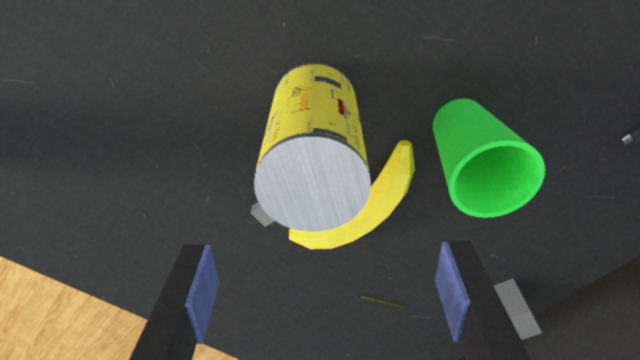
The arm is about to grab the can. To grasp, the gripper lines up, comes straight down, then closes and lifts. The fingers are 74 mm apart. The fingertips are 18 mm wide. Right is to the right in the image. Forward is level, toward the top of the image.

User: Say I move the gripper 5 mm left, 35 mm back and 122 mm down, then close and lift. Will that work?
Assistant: Yes.

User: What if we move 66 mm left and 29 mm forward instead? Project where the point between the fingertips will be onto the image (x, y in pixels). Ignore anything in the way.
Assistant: (100, 191)

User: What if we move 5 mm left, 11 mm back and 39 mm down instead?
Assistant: (314, 214)

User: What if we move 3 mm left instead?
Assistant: (316, 262)

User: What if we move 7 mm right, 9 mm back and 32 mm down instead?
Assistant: (342, 221)
